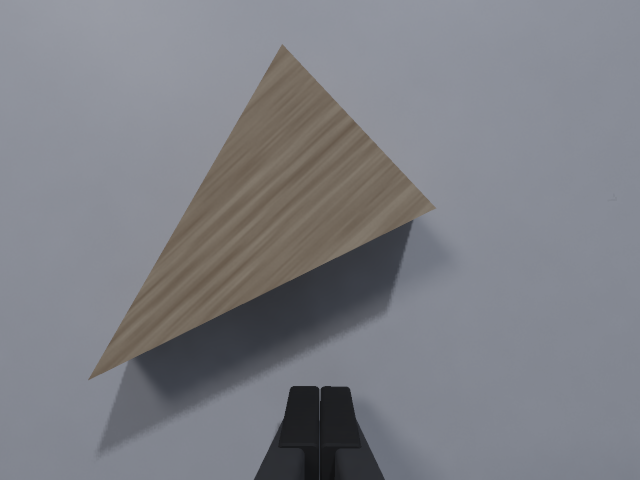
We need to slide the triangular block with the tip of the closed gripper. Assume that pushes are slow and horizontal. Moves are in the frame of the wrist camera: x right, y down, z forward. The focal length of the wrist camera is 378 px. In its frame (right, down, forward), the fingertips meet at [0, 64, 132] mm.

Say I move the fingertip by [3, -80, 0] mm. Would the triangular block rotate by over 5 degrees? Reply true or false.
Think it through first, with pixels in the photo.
The push goes from [319, 422] to [329, 193].
In the photo, it goes mostly up.
The center of mass is at [273, 213].
The push's line passes right of the center of mass.
Pushing up, right of the center of mass, turns it counterclockwise.
Answer: true
